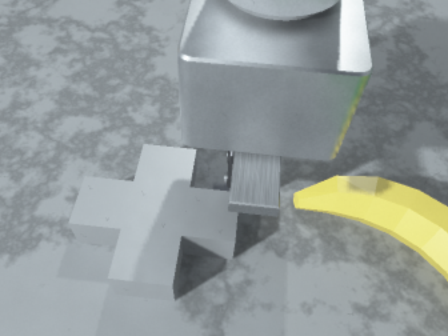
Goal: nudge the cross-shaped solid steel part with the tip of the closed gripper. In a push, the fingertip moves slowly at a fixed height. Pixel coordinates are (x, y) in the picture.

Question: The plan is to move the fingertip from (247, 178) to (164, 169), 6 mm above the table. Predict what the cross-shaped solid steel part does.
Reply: It slides, and turns counterclockwise by about 25° (seen from above).
